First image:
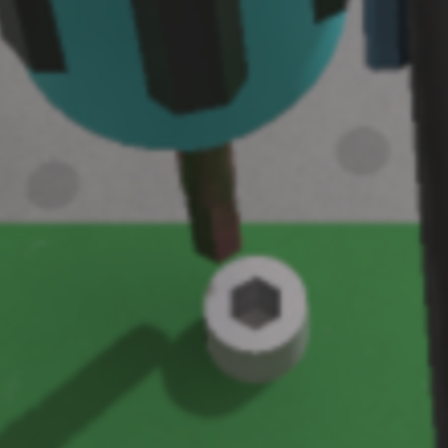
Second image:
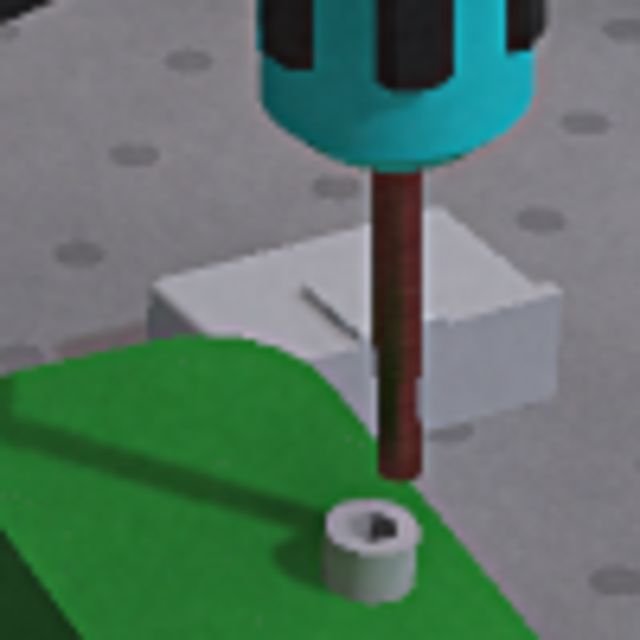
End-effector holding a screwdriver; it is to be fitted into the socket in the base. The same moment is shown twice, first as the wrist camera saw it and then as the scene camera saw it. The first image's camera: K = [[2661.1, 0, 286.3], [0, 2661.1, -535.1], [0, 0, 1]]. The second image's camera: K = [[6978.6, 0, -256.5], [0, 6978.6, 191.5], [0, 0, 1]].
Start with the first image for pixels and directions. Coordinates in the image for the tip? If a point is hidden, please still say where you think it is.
(217, 239)
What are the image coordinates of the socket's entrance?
(255, 303)
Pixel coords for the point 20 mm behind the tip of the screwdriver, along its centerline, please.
(198, 116)
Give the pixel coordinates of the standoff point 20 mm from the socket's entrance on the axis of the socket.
(249, 161)
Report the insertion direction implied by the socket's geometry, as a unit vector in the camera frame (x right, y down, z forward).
[0.01, 0.70, 0.71]
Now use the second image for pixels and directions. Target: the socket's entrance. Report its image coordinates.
(372, 527)
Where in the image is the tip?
(399, 470)
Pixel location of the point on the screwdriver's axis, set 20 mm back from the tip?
(397, 266)
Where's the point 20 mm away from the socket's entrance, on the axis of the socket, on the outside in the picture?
(393, 322)
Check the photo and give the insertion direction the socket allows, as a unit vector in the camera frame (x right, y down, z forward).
[-0.03, 0.83, 0.56]
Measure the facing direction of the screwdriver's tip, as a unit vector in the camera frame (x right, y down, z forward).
[0.06, 0.83, 0.56]
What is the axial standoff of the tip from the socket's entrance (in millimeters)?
2.8
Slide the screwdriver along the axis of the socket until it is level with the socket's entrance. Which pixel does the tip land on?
(396, 499)
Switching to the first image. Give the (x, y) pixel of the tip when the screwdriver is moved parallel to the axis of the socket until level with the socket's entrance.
(219, 258)
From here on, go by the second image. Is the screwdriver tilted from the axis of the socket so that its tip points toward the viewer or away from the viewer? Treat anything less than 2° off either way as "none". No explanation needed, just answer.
none
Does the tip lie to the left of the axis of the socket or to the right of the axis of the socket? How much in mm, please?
1.7 mm right
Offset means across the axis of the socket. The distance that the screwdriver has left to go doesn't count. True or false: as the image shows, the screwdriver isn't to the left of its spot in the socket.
True
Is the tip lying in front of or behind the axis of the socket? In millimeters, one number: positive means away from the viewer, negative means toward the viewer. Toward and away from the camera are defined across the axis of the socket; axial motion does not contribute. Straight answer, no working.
4.2
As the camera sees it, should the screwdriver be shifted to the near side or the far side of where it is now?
the near side
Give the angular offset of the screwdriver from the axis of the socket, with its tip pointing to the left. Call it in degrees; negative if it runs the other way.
-5
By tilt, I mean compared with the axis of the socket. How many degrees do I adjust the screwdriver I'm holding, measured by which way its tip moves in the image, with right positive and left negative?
-5°
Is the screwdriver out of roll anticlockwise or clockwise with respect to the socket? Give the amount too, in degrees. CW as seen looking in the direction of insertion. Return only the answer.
4° anticlockwise
